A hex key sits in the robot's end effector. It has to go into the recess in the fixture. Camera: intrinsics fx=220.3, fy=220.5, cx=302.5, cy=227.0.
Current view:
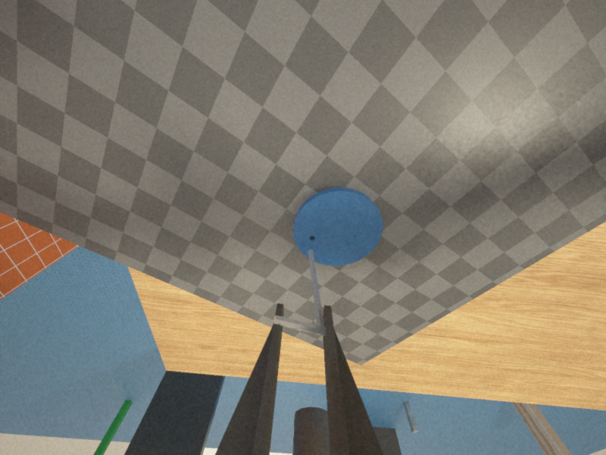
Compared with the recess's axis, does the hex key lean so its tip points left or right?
left
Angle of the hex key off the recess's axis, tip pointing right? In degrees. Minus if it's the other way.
-4
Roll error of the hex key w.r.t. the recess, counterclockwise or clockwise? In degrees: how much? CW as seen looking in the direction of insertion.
Can't tell exactly from this view: somewhere between 35° clockwise and 17° counterclockwise. I'd look again from closer, or from another side.
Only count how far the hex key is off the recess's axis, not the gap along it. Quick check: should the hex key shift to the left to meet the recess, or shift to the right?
It should shift to the right.
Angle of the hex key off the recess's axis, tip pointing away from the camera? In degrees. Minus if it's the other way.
4
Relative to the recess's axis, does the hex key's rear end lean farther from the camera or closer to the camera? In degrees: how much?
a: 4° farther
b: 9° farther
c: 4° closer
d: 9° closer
c
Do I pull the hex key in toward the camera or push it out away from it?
Pull it in toward the camera, 9 mm.
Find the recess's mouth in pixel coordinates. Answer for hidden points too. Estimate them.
[312, 238]
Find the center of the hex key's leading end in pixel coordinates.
[310, 251]
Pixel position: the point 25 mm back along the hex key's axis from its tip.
[313, 270]
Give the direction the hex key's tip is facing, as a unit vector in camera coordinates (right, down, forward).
[-0.05, -0.47, 0.88]
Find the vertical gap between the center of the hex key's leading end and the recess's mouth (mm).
6
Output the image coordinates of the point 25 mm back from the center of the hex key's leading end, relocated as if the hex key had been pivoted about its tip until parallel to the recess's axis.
[310, 272]
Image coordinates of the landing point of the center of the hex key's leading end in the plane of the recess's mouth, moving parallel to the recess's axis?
[310, 247]
